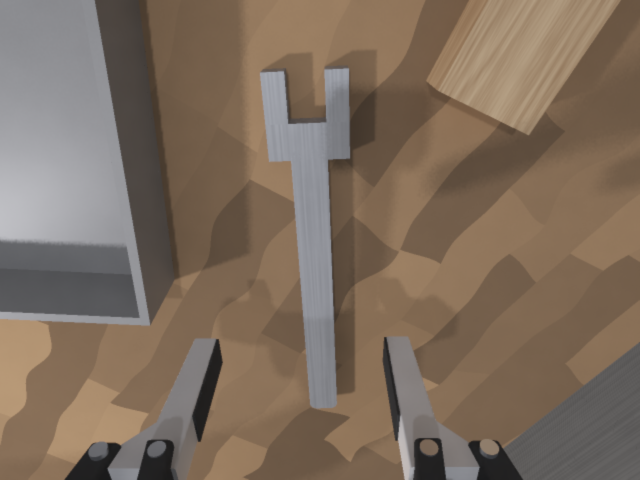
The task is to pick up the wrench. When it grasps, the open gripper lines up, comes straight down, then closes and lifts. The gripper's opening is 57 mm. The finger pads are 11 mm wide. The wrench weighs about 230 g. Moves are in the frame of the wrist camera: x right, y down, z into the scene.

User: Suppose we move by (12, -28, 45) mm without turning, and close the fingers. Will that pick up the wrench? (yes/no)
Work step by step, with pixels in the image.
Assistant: Open fingertips: (269, 265) and (395, 263)
Their height above the table: 18 mm
Way in: clear.
Between the pads: nothing. They close 9 mm short of it.
Answer: no

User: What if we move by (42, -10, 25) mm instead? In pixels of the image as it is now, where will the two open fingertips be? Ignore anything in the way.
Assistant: (337, 309) and (477, 308)

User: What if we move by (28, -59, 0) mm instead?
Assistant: (299, 183) and (462, 181)

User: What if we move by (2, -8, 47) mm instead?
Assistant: (247, 308) and (372, 306)

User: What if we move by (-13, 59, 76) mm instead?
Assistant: (229, 426) and (337, 425)

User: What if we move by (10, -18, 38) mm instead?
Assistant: (264, 287) and (394, 286)

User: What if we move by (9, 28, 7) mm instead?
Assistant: (249, 422) and (405, 421)

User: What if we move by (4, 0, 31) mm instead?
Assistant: (247, 332) and (382, 330)
